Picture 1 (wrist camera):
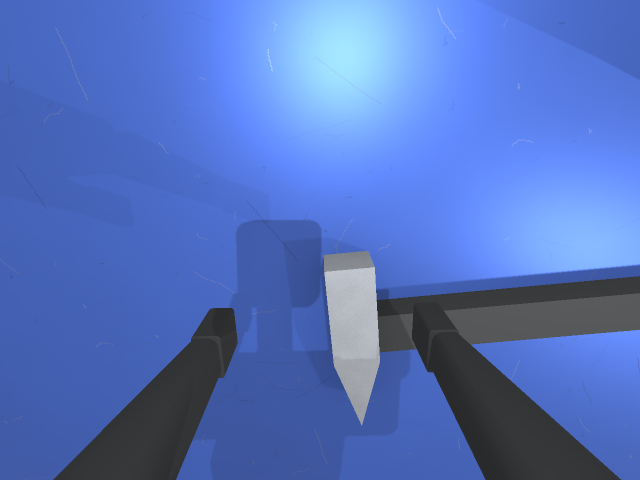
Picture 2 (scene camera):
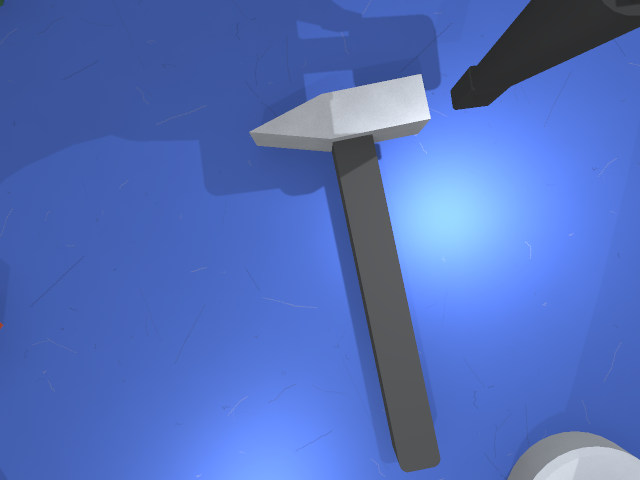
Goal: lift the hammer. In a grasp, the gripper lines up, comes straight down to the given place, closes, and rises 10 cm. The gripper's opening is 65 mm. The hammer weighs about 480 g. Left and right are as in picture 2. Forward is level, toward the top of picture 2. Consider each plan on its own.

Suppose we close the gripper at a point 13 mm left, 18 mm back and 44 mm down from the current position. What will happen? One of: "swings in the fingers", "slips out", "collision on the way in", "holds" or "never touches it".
never touches it

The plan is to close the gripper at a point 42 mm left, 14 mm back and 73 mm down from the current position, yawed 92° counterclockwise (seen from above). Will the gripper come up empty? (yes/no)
yes

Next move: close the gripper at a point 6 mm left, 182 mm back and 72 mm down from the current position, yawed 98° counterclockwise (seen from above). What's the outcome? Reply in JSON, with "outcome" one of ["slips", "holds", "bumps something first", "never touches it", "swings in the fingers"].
{"outcome": "swings in the fingers"}

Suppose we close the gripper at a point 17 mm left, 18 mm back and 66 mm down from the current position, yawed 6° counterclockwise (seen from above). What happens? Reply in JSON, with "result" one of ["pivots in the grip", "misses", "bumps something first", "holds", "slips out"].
{"result": "holds"}

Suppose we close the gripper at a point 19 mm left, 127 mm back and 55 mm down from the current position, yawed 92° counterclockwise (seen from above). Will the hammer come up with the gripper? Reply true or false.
false

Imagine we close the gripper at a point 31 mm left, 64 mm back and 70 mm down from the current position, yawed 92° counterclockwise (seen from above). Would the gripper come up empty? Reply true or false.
false
